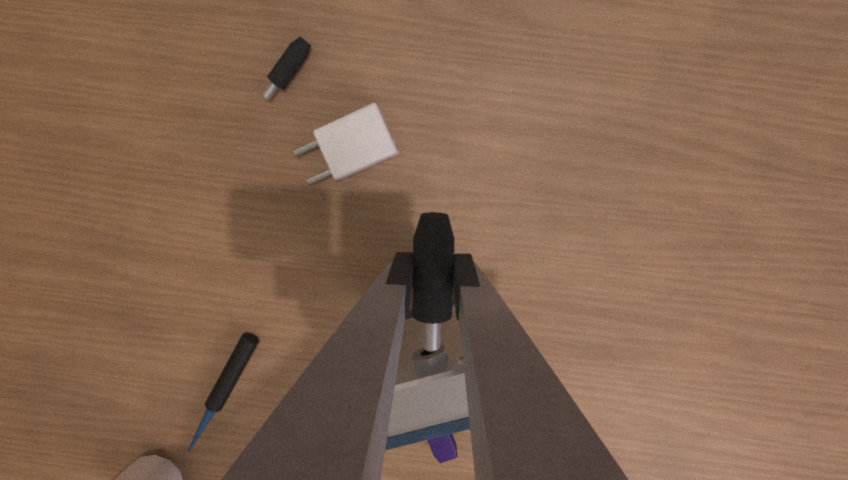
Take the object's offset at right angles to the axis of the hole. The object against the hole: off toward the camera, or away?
toward the camera
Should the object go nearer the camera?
No
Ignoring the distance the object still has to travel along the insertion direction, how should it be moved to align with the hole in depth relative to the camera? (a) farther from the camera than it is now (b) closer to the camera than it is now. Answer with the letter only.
a
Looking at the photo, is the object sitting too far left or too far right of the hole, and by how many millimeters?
Too far right, 1.2 mm
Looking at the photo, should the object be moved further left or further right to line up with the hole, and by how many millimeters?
Further left, 1.2 mm
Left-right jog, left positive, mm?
1.2 mm
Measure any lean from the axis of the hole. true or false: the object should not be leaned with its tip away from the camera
true
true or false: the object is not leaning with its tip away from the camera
false
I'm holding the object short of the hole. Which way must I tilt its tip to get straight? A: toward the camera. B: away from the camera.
A
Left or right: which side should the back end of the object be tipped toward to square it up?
Left
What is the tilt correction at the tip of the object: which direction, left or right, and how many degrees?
Right, 17°
